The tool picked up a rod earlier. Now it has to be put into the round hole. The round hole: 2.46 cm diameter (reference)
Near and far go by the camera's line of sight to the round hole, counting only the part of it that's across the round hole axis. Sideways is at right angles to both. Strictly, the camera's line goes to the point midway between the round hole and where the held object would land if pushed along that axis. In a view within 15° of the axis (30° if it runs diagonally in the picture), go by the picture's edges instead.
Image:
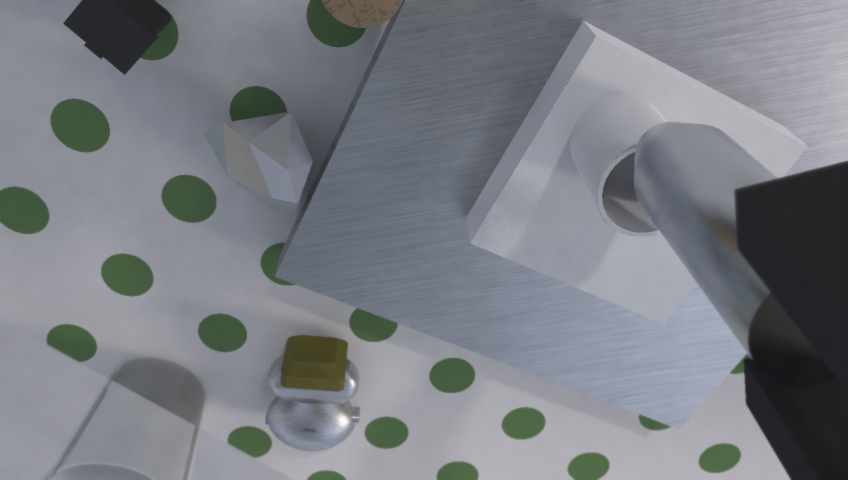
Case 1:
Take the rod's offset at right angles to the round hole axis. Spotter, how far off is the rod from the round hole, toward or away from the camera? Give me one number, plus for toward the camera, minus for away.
+11.0 mm

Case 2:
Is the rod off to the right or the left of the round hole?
It's off to the right.

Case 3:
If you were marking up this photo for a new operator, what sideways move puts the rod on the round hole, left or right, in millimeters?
Left, 8.3 mm

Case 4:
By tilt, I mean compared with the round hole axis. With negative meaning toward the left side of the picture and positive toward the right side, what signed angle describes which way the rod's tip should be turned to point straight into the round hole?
+2°

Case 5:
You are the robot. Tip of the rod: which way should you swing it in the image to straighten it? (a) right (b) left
a
